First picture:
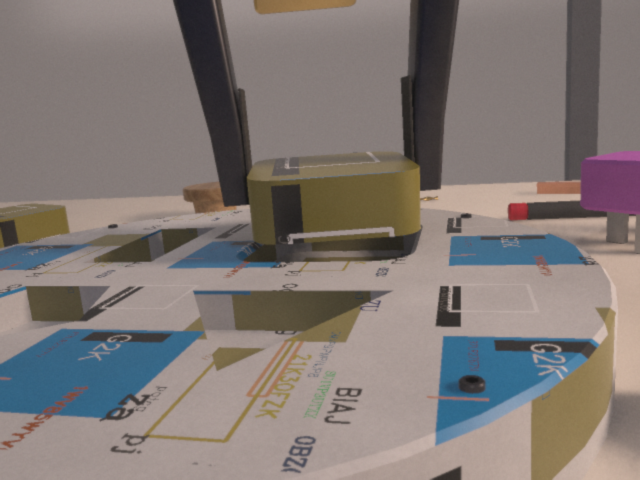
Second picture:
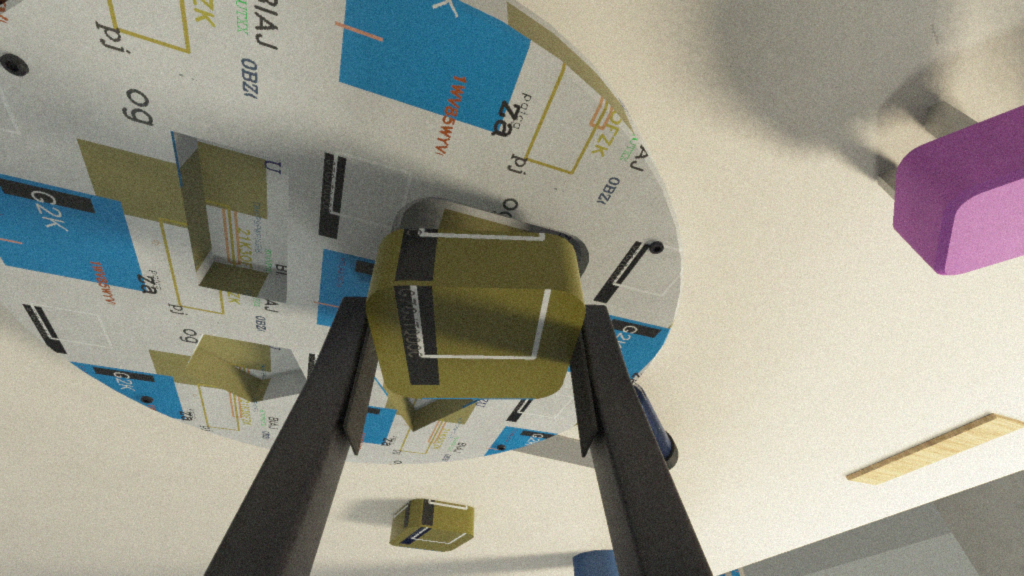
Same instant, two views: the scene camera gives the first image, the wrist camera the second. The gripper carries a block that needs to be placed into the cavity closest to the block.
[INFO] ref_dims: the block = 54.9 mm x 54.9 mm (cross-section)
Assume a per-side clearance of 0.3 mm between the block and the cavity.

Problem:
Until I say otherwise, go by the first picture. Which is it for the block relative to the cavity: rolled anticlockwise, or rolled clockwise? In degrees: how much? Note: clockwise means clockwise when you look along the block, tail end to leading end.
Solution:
Anticlockwise, 16°
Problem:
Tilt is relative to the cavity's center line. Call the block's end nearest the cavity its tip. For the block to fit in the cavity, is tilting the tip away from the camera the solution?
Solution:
No
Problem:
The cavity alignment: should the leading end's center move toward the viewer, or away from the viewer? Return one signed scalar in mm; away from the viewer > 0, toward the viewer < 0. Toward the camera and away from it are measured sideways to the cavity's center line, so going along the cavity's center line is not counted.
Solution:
-2
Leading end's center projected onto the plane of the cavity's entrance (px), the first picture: (334, 238)
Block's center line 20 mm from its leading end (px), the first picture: (330, 164)
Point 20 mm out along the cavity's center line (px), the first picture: (330, 183)
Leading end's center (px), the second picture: (477, 297)
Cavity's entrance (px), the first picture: (334, 239)
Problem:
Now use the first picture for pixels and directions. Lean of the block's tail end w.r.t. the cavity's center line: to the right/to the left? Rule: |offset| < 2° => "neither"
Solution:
neither
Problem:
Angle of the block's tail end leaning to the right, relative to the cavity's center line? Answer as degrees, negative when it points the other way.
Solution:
1
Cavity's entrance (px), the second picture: (477, 286)
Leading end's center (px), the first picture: (333, 220)
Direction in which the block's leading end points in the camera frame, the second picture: [-0.03, -0.75, 0.66]
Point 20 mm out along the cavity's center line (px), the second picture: (475, 336)
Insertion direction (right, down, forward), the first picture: [0.08, 0.97, 0.22]
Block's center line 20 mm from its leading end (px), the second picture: (476, 352)
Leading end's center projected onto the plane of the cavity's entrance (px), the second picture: (477, 282)
